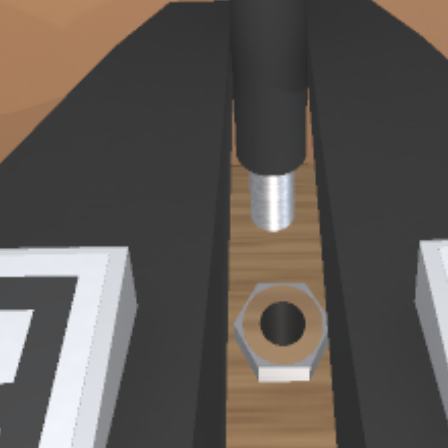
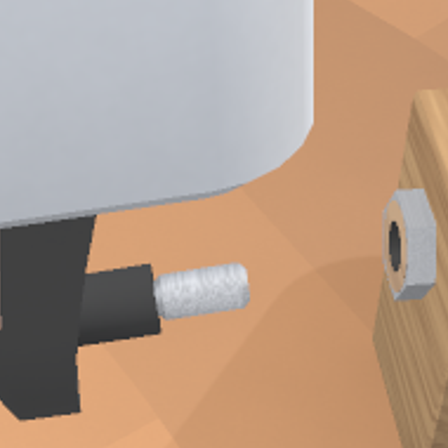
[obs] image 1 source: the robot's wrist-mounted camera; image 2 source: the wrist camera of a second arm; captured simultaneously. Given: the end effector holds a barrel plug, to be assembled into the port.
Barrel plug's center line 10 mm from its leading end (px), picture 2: (164,297)
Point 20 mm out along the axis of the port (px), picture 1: (281,227)
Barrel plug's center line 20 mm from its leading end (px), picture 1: (270,89)
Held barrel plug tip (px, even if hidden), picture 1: (272,218)

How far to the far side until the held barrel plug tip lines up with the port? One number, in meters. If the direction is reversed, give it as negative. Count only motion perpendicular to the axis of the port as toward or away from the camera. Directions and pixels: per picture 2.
-0.0016

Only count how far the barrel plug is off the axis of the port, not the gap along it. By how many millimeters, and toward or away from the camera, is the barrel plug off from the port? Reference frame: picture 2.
1.6 mm away from the camera.

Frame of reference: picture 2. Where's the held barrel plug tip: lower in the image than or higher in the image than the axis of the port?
Lower

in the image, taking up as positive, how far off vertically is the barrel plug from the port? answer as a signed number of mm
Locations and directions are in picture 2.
-3.1 mm

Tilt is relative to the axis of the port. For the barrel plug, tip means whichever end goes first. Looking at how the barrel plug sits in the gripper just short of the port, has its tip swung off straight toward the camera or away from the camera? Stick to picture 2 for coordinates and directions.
Its tip has swung 5° toward the camera.

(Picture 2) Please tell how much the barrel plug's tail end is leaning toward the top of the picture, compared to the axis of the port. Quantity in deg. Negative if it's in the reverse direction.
-5
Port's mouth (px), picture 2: (395,246)
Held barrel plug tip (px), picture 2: (247,284)
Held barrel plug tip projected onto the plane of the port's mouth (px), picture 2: (393,273)
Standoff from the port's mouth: 0.0173 m
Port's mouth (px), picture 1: (282,323)
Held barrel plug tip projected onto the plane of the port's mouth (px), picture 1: (274,299)
